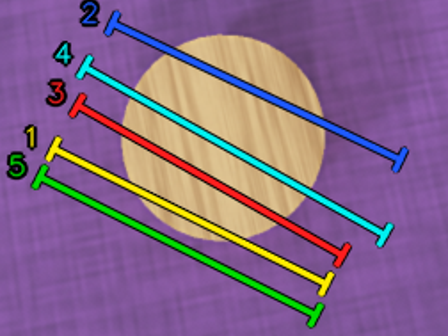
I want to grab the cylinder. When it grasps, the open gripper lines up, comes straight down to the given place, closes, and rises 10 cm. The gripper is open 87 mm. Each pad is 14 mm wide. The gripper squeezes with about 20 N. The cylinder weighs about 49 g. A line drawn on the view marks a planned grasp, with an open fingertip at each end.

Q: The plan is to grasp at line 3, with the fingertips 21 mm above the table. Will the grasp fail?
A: No.
